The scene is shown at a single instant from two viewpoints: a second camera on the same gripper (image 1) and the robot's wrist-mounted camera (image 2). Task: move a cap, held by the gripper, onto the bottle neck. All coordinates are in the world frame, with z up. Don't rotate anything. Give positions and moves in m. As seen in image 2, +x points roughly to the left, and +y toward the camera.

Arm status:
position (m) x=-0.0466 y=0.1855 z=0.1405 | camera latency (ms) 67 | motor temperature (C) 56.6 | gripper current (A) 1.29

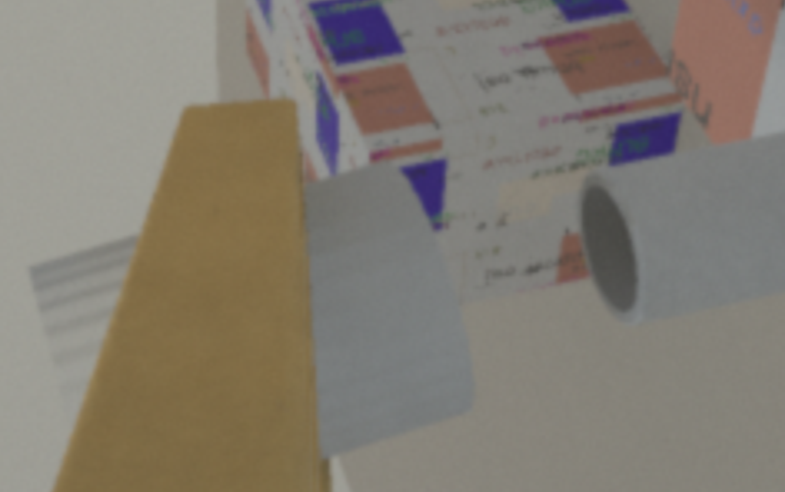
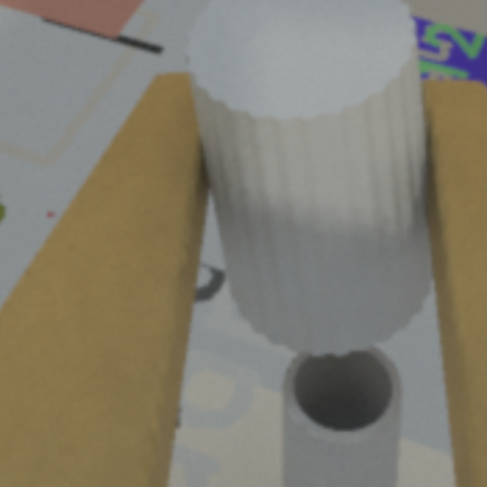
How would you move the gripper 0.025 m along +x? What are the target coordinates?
x=-0.0216 y=0.1855 z=0.1405
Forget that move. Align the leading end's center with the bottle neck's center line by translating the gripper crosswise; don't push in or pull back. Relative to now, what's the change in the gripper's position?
x=-0.0012 y=0.0023 z=0.0000
